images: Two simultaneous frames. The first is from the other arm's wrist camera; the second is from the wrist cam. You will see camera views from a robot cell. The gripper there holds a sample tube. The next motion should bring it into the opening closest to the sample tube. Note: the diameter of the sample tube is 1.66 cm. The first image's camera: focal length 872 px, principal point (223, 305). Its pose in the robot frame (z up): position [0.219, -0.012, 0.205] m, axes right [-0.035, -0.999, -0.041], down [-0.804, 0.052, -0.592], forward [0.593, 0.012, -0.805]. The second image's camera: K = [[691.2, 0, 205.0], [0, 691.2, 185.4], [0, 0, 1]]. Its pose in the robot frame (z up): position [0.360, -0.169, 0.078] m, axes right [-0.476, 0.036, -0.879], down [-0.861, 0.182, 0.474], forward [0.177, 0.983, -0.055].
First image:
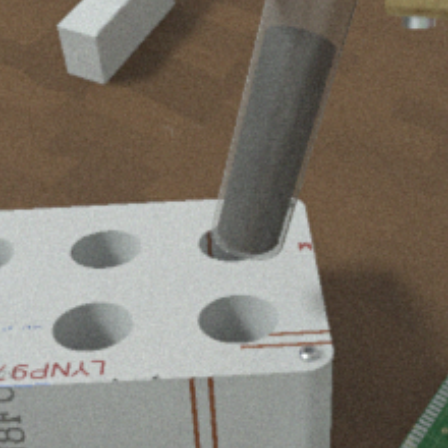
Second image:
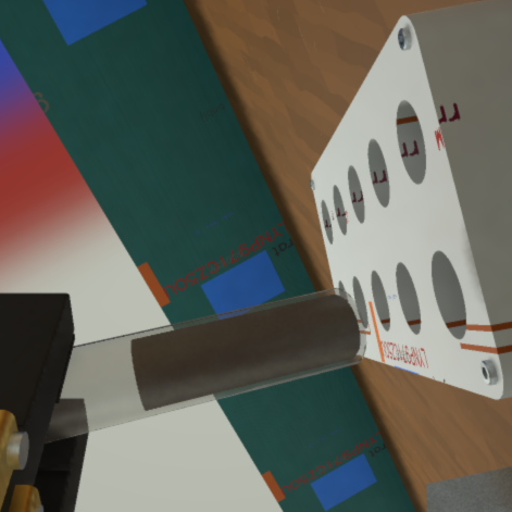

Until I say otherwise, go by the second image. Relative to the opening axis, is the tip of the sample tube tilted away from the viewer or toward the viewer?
away
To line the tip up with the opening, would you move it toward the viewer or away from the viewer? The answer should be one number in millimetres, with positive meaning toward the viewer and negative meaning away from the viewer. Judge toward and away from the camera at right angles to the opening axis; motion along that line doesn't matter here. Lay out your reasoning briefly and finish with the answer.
The second image: tip at (349, 324), opening at (447, 294)
The first image: tip at (246, 240), opening at (238, 318)
Let g be the gap along the axis, d the offset away from the second image's camera, and s the offset downward in the second image
s ≈ 2.4 mm
In the second image it looks 21.4 mm out along the axis: 0.96 g + 0.29 d = 21.4
In the first image it looks 2.5 mm across the axis (right is positive): -1.0 d + 0.04 s = 2.5
Solving: g = 23.0 mm, d = -2.4 mm
Answer: -2.4
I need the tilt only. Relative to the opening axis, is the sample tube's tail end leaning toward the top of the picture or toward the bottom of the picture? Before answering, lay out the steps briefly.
Tip at (349, 324)
50 mm back along its center line: (122, 378)
If it were straight, that would be at (122, 366)
The difference has a component of 10.6 px toward the bottom of the picture
At about 4.96 px/mm, that's 10.6 / 4.96 = 2.1 mm
Its tail end leans asin(2.1 / 50) = 2° that way, so its tip points toward the top of the picture
Answer: down
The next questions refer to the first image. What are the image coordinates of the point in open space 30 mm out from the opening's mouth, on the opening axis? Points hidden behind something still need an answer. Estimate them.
(233, 209)
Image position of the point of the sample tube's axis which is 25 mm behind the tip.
(273, 141)
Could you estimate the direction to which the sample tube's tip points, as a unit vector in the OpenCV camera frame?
[-0.21, 0.78, 0.59]
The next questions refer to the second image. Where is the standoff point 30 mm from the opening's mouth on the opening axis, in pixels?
(314, 319)
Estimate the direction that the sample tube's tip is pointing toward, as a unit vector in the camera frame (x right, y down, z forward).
[0.95, -0.16, 0.26]
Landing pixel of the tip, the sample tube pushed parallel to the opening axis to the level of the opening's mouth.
(454, 305)
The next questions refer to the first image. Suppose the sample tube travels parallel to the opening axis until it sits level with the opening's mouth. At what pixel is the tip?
(249, 323)
